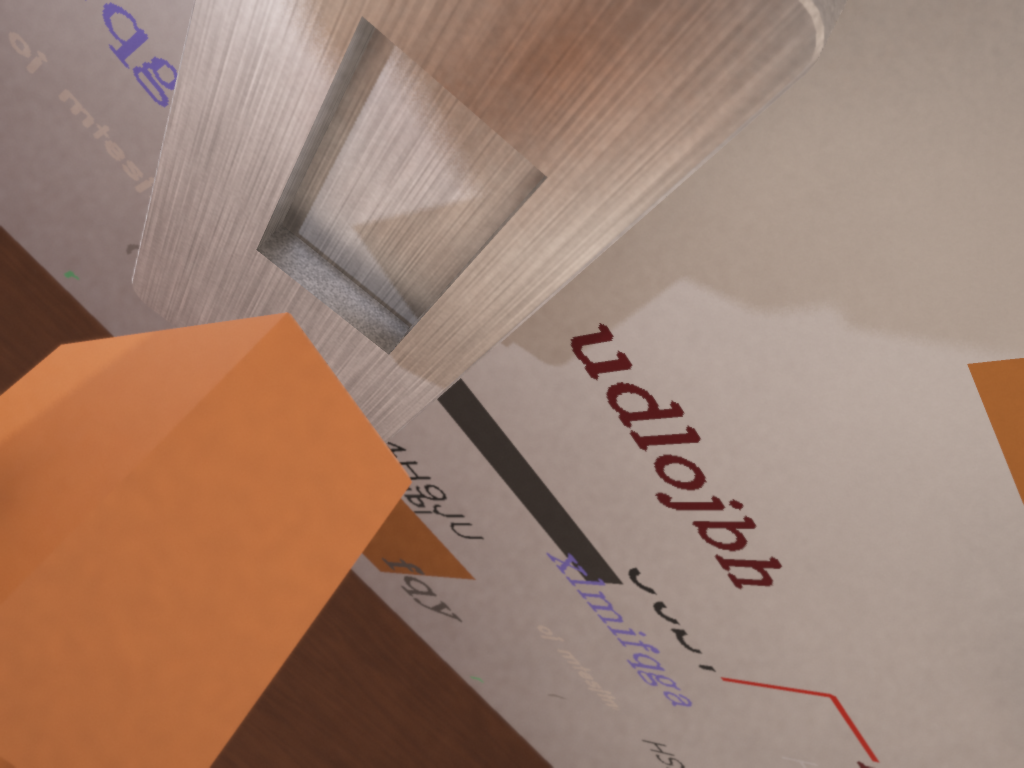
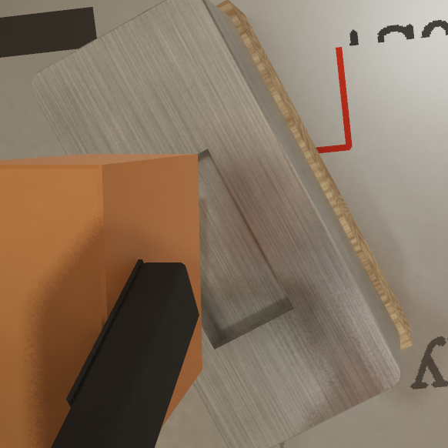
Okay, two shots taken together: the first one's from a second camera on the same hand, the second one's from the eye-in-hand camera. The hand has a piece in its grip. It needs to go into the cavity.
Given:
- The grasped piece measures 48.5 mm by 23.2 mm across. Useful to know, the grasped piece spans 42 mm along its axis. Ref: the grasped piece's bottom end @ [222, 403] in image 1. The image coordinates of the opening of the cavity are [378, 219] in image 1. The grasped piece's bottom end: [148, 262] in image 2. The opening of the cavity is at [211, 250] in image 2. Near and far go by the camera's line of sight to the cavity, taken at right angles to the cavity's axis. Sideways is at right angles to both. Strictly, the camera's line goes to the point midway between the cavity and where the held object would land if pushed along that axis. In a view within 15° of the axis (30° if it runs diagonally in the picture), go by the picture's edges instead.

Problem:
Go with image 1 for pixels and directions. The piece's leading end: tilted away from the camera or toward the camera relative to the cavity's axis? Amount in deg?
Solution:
1 degree away
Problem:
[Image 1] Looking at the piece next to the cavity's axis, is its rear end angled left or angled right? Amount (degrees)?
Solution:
2 degrees left
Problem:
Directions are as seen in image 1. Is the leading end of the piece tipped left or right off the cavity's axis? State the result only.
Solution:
right
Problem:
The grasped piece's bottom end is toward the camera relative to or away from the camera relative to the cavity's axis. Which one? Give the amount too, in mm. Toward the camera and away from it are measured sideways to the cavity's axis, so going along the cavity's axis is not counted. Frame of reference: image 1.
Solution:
5.1 mm away
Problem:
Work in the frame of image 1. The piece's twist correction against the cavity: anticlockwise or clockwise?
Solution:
The twist correction is anticlockwise.
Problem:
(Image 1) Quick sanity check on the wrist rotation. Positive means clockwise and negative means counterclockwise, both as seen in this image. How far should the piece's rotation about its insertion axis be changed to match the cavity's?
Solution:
-28°
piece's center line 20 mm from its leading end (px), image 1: [99, 533]
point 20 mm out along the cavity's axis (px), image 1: [291, 315]
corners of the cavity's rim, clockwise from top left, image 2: [127, 192], [207, 148], [294, 308], [214, 349]
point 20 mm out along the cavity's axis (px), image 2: [183, 268]
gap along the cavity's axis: 32.3 mm
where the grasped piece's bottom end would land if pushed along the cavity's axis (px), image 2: [200, 235]
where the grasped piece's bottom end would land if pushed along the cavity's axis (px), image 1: [368, 240]
